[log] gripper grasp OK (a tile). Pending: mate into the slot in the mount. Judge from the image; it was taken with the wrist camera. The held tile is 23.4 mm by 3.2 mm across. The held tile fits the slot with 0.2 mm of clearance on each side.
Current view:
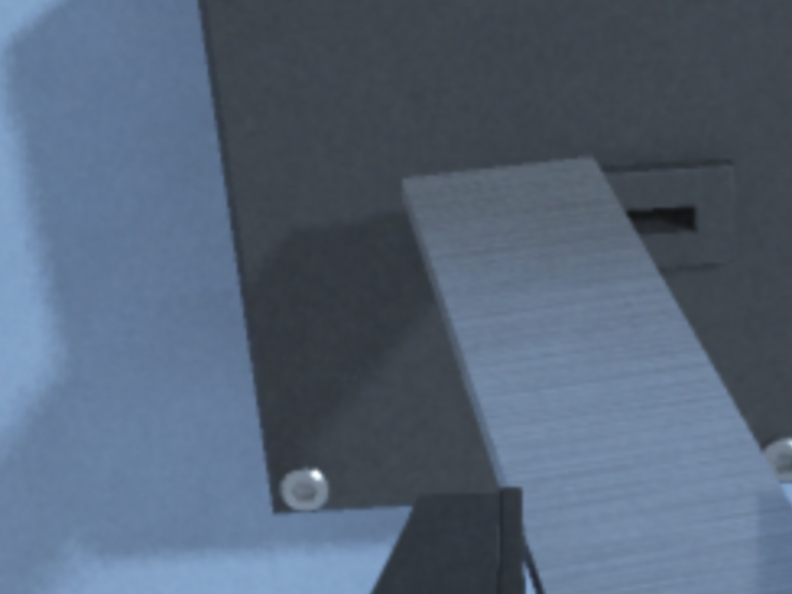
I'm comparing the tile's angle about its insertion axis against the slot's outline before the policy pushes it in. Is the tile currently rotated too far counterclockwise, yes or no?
No.
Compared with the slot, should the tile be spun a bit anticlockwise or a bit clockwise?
anticlockwise
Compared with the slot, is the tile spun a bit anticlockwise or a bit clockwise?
clockwise
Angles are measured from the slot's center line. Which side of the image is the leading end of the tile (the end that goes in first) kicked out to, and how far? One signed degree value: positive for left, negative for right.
13°
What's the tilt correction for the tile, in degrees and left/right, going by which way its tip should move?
13° right
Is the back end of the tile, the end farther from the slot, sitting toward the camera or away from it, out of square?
Away from it
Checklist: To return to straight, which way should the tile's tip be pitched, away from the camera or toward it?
The tip should be pitched 6° away from the camera.
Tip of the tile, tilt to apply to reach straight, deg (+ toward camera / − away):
-6°
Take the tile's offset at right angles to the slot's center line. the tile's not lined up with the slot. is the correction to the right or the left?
to the right
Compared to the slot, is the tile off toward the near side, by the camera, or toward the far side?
Toward the near side, 10.8 mm.
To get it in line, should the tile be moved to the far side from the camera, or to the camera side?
To the far side from the camera, 10.8 mm.
